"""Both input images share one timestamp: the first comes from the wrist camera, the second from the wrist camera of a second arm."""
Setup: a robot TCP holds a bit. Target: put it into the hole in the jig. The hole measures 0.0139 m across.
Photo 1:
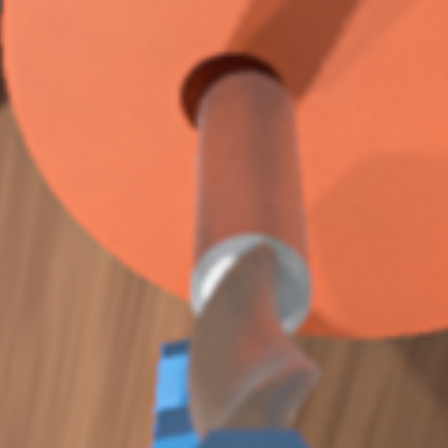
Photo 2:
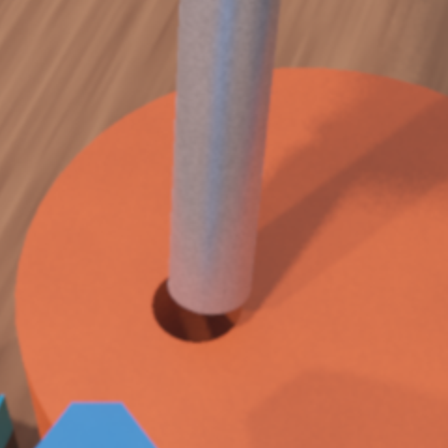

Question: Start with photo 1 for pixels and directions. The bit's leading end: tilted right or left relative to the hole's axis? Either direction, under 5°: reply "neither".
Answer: neither
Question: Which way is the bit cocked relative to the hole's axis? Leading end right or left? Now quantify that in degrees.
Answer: 0°
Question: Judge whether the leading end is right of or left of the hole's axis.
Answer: Right
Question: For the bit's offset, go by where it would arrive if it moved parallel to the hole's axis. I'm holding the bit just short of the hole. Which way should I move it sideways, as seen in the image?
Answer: Left.
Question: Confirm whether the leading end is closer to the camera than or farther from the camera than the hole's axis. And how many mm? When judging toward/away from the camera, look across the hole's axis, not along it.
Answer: 0.1 mm farther
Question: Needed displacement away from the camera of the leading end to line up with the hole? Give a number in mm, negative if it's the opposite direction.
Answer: -0.1
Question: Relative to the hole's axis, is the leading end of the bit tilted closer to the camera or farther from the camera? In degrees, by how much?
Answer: 14° farther
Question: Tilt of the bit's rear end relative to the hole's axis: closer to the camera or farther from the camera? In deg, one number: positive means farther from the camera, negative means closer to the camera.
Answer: -14
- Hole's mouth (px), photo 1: x=232, y=98
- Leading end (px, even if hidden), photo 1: x=247, y=116
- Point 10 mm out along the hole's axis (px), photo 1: x=232, y=140
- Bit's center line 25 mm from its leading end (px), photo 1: x=249, y=186
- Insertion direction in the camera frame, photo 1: [0.00, -0.57, 0.82]
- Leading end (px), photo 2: x=208, y=291
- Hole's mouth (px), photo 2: x=196, y=305
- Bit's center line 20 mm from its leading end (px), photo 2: x=216, y=184
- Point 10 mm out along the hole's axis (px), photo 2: x=196, y=266
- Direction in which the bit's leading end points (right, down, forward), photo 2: [0.01, 0.75, 0.66]
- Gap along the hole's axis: 4.1 mm
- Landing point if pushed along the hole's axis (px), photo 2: x=208, y=307
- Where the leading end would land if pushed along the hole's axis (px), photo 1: x=247, y=98
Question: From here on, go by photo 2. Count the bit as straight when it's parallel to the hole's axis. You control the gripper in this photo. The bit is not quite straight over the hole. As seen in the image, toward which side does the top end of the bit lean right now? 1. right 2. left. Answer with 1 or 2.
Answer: 1
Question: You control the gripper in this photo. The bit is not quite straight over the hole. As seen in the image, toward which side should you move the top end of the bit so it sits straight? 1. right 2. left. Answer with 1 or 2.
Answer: 2
